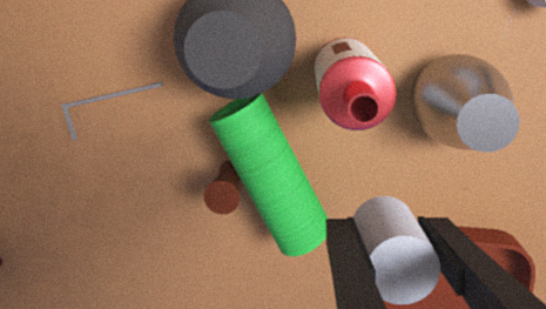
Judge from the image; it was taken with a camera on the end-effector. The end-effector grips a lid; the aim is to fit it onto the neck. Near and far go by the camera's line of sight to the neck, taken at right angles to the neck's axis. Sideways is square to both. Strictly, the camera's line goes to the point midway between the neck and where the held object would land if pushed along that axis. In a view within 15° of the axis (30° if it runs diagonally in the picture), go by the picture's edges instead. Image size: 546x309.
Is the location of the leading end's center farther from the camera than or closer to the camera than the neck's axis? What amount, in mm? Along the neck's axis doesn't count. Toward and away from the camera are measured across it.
19.6 mm farther

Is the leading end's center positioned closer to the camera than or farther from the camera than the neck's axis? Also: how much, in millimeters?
19.6 mm farther

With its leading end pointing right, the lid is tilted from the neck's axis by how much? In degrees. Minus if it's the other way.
-4

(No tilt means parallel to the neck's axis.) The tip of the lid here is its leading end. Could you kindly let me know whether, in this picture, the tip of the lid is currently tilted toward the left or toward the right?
The tip is tilted toward the left.
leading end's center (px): [382, 225]
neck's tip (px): [364, 108]
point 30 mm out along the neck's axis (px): [376, 135]
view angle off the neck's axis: 20°
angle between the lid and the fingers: 6°
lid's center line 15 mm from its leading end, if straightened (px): [392, 256]
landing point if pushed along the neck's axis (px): [359, 156]
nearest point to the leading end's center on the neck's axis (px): [389, 161]
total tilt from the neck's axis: 4°
